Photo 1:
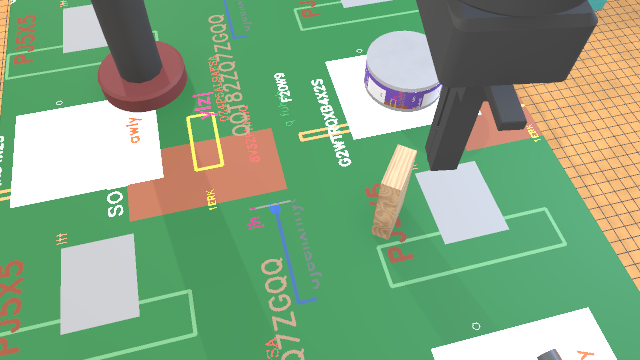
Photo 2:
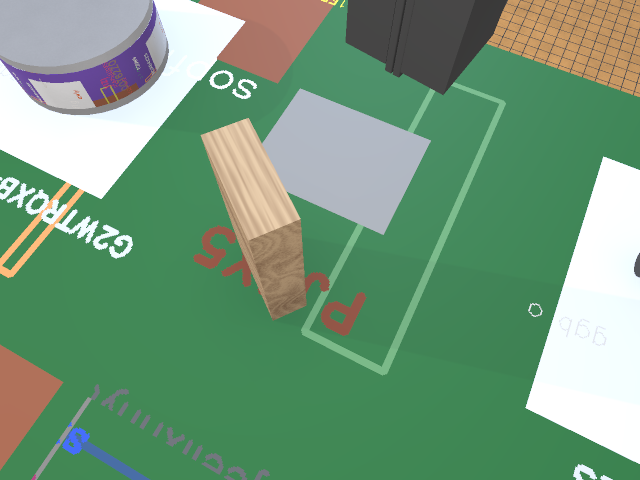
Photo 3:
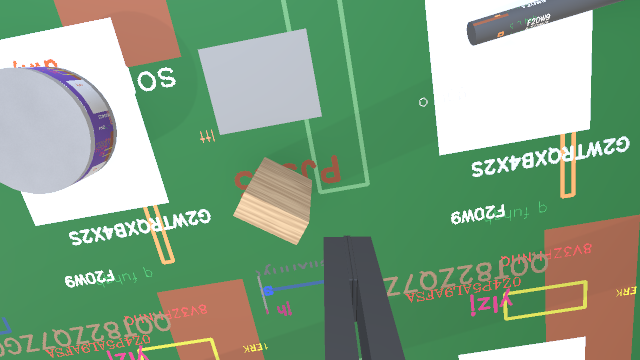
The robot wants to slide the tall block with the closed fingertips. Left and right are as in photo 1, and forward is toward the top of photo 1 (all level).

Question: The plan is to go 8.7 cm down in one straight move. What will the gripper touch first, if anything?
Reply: Nothing
